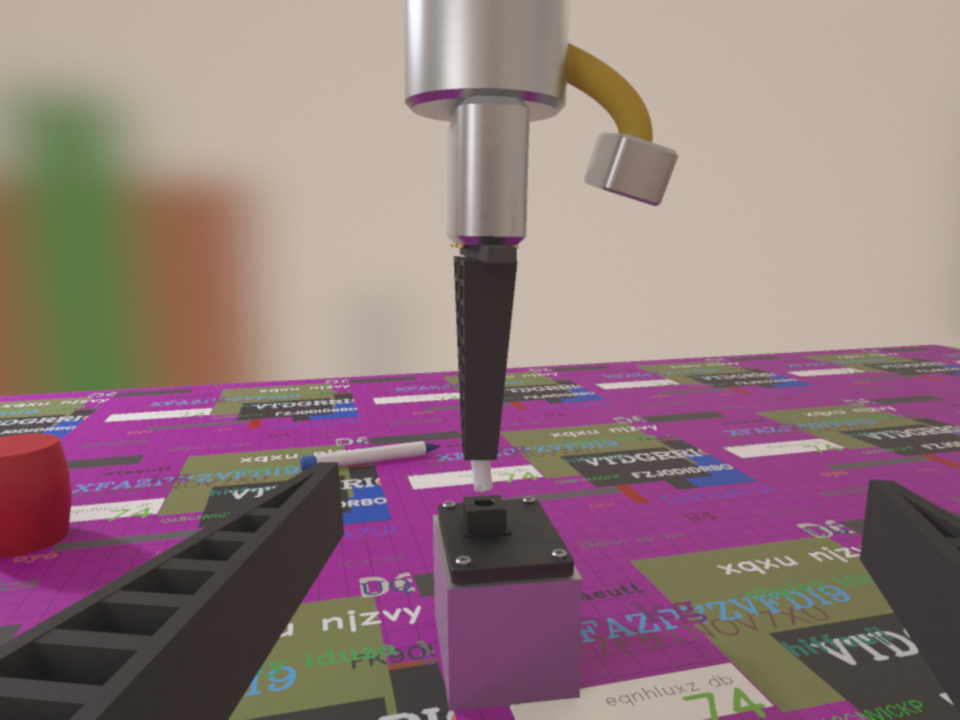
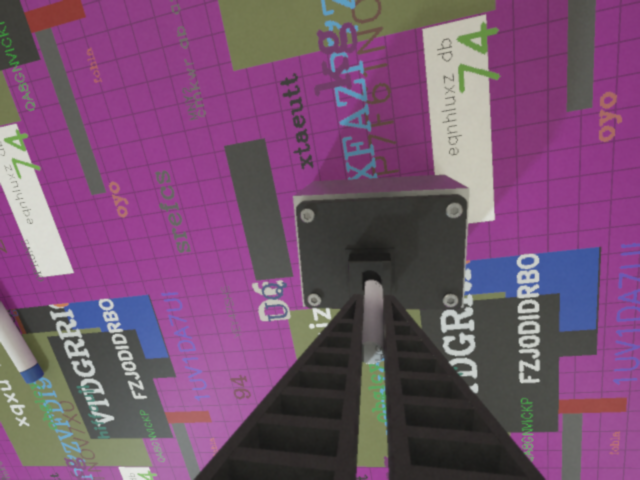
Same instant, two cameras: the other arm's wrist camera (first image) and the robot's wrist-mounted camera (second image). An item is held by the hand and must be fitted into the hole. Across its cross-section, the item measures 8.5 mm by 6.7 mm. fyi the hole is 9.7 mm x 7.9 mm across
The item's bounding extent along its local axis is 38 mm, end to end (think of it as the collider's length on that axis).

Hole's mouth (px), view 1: [484, 502]
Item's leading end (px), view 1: [483, 488]
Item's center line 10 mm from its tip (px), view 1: [481, 468]
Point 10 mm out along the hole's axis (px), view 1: [484, 481]
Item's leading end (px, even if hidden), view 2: [371, 288]
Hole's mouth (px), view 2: [369, 281]
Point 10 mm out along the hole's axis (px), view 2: [369, 291]
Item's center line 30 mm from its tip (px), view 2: [370, 336]
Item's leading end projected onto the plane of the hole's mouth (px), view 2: [371, 282]
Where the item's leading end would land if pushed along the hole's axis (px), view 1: [483, 503]

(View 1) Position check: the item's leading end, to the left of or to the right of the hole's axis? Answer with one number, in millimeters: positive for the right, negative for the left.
0

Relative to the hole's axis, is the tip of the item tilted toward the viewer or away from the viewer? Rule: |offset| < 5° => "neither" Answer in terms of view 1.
neither

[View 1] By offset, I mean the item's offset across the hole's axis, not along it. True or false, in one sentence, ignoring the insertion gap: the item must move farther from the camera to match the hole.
True, it must move farther from the camera.

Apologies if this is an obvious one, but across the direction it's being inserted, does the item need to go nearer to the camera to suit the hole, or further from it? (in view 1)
further

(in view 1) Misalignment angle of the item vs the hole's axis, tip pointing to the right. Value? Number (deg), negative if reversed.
6

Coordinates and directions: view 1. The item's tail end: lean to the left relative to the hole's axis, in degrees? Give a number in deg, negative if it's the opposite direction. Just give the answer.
6

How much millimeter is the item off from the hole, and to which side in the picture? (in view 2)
1 mm to the right

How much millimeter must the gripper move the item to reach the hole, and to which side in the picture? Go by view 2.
1 mm to the left
